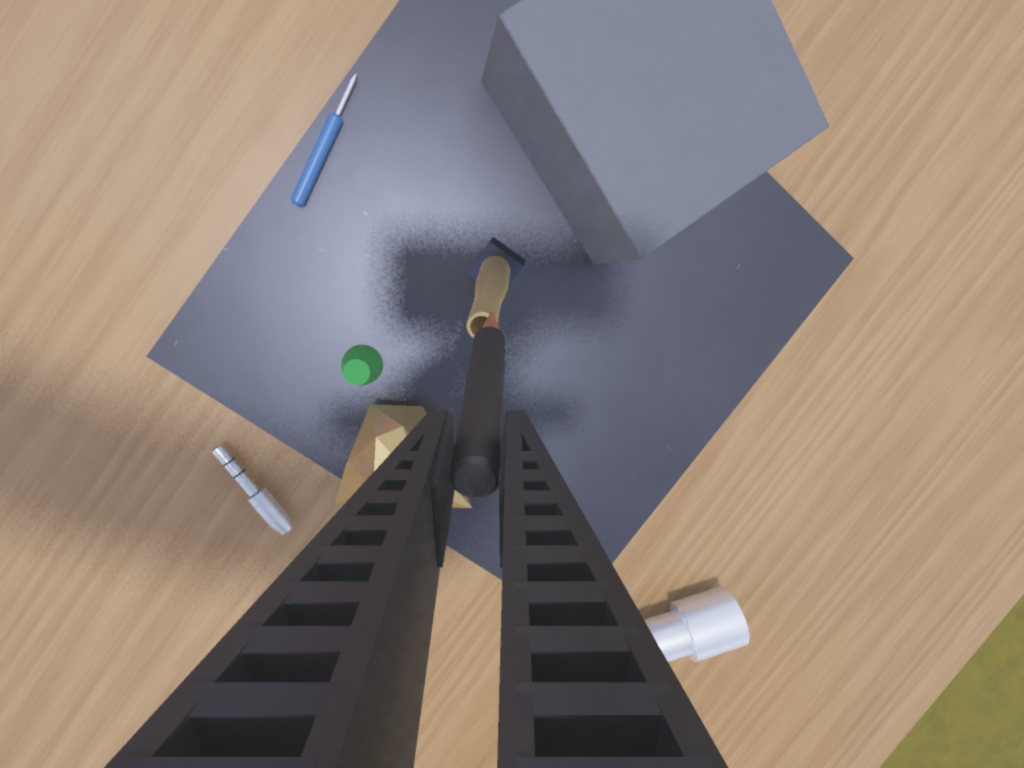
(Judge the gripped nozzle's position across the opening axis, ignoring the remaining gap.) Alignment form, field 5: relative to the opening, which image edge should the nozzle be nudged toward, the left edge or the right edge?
Left edge

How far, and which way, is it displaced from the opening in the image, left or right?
3 mm right

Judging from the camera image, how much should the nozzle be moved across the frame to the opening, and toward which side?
3 mm toward the left

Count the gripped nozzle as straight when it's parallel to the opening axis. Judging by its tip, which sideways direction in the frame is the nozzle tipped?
Left

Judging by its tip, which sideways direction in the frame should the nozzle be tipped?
Right

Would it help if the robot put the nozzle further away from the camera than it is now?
Yes

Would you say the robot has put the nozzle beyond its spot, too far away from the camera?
No
